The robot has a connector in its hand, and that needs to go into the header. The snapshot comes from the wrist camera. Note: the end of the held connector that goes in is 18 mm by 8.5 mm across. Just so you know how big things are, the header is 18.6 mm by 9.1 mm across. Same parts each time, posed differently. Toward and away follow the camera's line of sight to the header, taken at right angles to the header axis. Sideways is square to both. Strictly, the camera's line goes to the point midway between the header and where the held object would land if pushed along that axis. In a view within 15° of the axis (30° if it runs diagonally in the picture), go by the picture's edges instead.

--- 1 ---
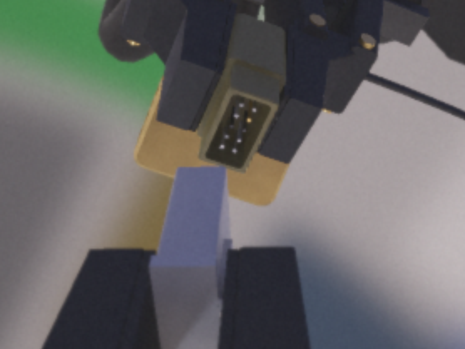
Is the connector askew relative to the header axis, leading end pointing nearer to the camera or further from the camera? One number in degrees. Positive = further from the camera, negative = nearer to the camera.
0

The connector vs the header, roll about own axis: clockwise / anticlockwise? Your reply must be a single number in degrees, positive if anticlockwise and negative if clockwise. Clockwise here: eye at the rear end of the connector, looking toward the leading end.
23

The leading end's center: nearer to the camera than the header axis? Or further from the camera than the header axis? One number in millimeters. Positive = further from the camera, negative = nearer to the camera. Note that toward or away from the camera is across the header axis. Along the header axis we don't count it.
-4.6

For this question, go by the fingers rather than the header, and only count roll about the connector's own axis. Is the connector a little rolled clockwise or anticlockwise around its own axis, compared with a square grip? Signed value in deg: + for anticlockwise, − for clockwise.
0

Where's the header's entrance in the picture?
(237, 132)

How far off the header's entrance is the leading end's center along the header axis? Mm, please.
28.9 mm

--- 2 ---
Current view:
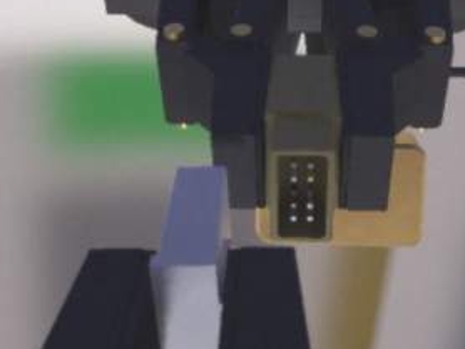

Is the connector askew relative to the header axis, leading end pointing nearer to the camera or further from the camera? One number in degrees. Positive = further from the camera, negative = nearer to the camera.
-2

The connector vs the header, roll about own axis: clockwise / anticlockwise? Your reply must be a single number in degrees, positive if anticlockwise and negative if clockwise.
0

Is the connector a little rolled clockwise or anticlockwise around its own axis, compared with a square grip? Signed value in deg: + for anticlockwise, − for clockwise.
0

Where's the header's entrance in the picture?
(301, 198)

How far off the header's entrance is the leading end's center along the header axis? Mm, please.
3.2 mm

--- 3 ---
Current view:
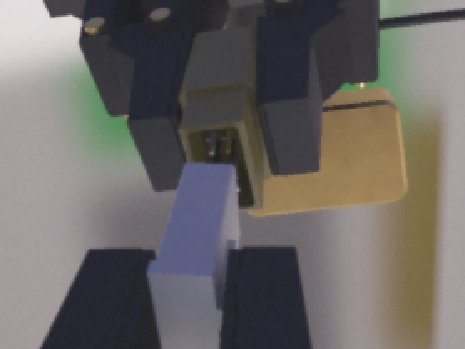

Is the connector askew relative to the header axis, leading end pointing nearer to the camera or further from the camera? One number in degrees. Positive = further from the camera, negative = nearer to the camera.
-6

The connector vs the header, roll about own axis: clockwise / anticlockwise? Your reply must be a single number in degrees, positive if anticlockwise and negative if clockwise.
-8

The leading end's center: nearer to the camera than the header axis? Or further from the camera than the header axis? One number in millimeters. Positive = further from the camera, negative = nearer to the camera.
1.6

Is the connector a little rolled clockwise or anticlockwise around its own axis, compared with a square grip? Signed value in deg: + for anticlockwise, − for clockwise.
0

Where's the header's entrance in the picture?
(222, 170)

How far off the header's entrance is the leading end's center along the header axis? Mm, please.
6.1 mm

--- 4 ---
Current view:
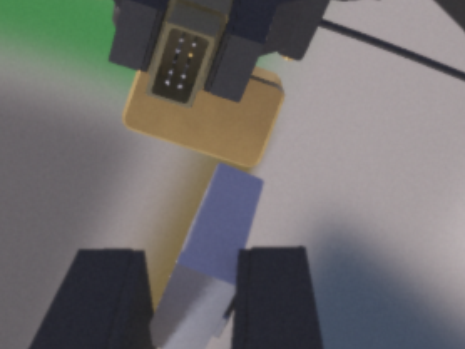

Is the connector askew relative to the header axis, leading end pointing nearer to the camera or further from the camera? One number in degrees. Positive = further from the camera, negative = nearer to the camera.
-3

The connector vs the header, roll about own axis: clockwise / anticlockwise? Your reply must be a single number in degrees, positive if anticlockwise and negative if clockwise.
-1

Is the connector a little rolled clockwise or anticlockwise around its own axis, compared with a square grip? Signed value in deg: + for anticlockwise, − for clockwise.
-21

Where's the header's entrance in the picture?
(179, 67)

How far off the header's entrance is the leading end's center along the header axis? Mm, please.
40.7 mm

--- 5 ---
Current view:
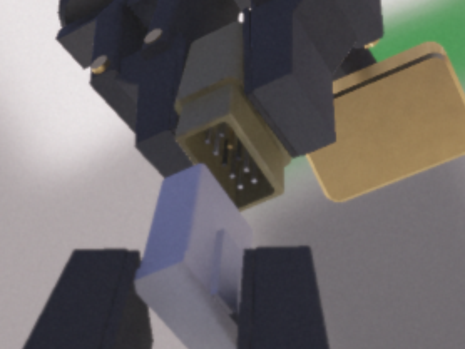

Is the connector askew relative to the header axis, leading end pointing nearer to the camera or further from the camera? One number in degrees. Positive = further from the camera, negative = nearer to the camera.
0

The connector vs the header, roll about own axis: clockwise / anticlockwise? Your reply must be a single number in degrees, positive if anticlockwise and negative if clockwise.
0

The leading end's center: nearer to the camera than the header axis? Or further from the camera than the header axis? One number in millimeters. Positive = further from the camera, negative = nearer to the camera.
3.9

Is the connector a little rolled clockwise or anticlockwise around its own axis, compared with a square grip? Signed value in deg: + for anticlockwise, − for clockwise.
27

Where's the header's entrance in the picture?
(230, 167)

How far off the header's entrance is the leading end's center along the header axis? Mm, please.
6.5 mm

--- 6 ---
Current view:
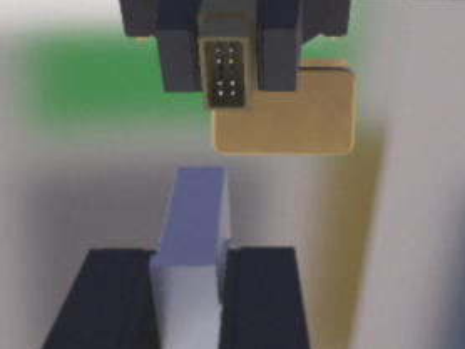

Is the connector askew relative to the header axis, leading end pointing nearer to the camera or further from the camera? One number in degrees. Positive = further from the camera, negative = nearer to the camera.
0

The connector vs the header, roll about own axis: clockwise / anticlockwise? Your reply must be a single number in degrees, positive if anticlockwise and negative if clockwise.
0

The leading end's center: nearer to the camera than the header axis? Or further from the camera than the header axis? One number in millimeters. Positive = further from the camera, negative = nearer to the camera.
0.0

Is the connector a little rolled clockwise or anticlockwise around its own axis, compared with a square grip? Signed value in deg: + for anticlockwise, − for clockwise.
0

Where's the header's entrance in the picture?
(225, 75)

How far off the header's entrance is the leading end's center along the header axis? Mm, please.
44.8 mm

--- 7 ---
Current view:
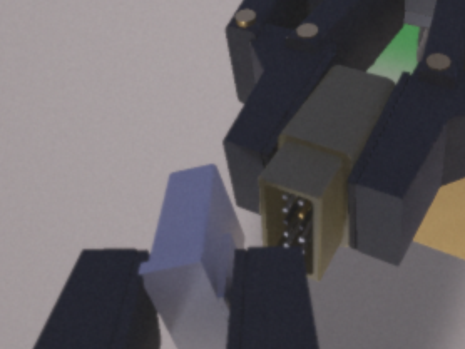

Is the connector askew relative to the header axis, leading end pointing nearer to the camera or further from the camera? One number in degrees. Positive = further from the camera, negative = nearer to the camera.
17

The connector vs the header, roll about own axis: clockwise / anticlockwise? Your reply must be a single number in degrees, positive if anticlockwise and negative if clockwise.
15

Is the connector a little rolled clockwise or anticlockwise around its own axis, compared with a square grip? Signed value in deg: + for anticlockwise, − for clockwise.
15

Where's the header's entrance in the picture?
(289, 231)

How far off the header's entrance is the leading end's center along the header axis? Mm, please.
2.3 mm

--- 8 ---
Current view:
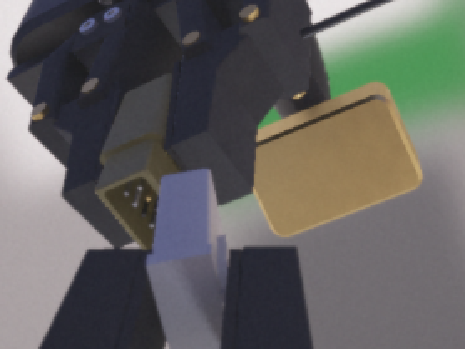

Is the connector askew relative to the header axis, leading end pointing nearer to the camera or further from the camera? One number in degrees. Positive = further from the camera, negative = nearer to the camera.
5

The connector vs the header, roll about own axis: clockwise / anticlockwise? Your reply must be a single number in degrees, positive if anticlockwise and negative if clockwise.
-19

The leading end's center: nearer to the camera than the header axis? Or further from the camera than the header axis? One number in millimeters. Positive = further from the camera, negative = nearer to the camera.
-10.8

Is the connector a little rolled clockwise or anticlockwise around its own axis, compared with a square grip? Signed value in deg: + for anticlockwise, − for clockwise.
7

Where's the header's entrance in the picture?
(148, 218)

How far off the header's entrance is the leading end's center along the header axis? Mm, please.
8.6 mm
